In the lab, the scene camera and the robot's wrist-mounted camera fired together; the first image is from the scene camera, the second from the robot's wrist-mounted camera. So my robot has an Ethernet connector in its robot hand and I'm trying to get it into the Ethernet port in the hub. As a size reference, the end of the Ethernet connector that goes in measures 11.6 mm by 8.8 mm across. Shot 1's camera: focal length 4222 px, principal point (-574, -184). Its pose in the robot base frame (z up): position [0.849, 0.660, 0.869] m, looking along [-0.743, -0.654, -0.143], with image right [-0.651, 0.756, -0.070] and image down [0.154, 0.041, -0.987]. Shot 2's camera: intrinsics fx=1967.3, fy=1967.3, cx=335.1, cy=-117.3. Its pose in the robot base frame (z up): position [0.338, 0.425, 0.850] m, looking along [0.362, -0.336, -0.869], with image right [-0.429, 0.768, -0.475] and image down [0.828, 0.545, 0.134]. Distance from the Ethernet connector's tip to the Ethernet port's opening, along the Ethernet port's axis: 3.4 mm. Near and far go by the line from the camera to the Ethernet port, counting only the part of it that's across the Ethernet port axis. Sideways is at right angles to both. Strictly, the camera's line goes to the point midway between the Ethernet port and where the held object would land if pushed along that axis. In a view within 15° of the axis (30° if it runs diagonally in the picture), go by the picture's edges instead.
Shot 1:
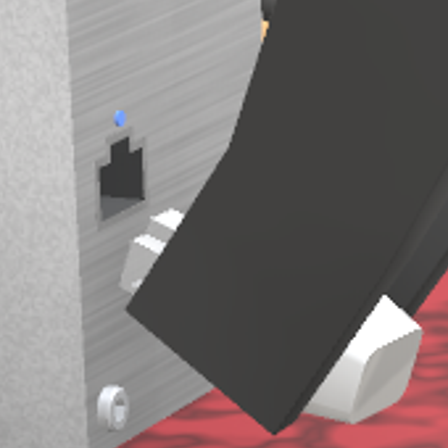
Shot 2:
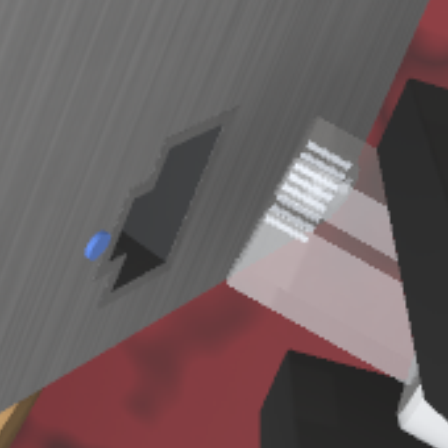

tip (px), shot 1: (149, 251)
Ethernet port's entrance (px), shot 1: (121, 184)
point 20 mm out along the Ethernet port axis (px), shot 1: (269, 197)
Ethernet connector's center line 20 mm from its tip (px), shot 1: (284, 322)
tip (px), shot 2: (270, 198)
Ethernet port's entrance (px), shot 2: (167, 206)
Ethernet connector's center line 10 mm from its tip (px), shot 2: (393, 267)
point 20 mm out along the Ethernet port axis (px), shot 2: (408, 375)
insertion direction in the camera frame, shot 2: [-0.80, -0.48, 0.36]
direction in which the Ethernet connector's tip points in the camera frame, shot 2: [-0.88, -0.48, 0.02]
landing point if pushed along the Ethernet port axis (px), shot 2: (232, 173)
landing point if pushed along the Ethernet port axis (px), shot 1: (125, 249)
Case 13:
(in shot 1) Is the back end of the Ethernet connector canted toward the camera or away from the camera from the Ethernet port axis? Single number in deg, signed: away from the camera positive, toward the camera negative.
0
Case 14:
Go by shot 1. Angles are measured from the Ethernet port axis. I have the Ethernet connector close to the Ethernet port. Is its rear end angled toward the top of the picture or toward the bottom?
Bottom
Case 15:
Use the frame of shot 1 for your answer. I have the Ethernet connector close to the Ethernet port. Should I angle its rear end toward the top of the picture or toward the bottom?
Top
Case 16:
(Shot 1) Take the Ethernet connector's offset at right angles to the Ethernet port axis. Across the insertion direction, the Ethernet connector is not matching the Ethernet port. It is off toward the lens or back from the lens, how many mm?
Back from the lens, 2.4 mm.
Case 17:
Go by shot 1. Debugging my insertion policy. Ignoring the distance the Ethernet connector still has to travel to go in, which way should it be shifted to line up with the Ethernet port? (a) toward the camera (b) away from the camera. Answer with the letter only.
a
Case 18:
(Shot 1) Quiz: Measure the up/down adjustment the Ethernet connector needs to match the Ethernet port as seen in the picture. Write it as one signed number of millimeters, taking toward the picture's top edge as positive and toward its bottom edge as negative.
+8.0 mm
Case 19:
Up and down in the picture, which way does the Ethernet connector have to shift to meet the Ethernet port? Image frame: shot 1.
Up
